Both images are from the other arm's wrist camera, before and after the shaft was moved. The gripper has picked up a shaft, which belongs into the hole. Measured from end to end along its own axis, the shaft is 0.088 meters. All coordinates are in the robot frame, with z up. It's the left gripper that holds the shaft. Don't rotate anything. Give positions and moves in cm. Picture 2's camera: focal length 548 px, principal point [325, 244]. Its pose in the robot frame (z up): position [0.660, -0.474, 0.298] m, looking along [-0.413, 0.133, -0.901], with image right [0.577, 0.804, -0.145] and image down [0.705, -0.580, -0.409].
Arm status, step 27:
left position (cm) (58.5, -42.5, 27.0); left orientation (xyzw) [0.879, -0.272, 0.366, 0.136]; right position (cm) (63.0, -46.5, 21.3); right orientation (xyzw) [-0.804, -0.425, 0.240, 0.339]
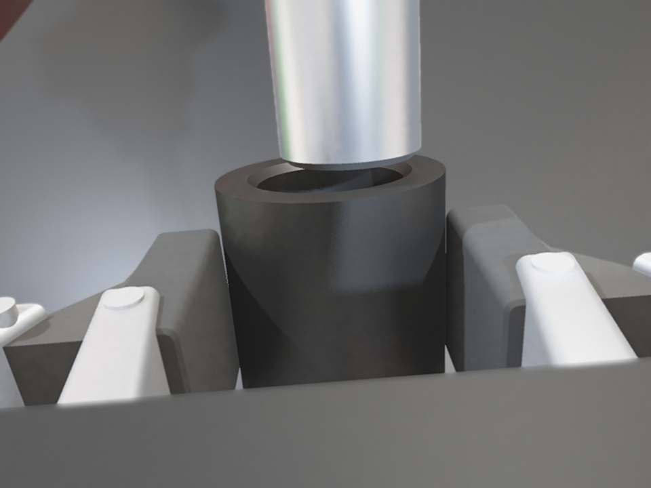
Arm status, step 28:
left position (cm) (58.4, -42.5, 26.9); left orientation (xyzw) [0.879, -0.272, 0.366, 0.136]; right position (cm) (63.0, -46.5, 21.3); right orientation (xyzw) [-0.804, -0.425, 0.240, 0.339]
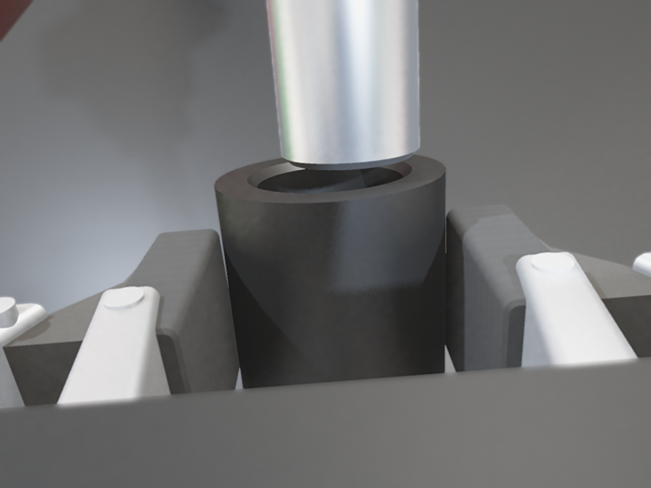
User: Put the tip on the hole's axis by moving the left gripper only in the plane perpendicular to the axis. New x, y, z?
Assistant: (58.2, -42.7, 26.9)
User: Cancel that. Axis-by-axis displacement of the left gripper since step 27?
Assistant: (-0.1, 0.0, -0.1)
